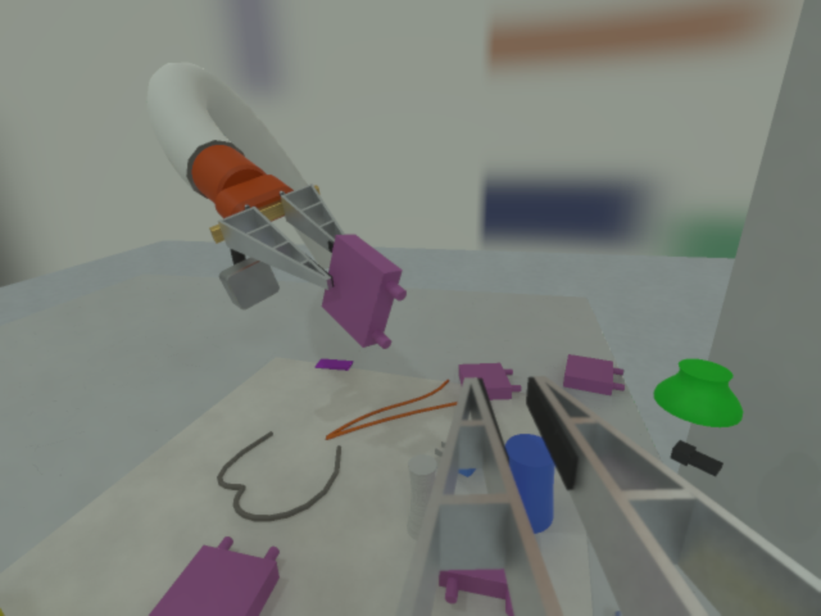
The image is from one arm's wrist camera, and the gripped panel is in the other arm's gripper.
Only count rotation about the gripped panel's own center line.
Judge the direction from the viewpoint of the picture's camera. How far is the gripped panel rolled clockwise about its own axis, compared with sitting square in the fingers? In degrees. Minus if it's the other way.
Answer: +21
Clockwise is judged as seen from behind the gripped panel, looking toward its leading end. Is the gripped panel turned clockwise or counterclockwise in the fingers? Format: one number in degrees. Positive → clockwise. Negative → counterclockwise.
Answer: -21
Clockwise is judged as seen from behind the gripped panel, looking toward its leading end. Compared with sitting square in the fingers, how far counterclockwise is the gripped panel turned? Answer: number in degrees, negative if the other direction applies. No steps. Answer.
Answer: +21
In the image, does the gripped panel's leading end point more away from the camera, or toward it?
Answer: toward
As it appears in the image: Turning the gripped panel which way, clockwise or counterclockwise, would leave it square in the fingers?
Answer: counterclockwise
